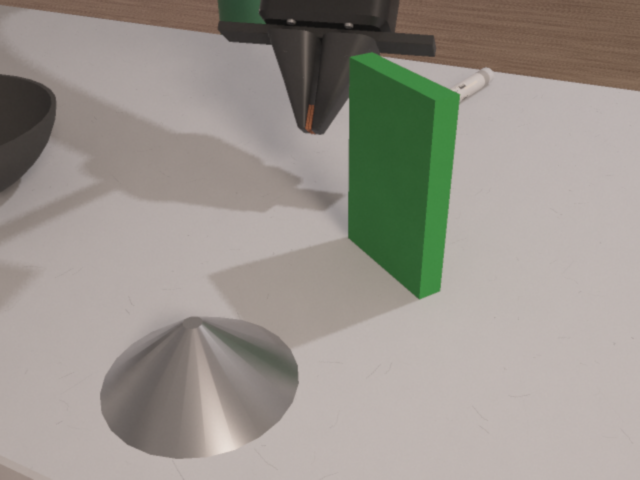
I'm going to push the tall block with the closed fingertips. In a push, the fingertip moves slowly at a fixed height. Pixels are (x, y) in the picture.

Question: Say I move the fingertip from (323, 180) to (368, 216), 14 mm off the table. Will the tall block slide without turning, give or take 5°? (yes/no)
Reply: yes
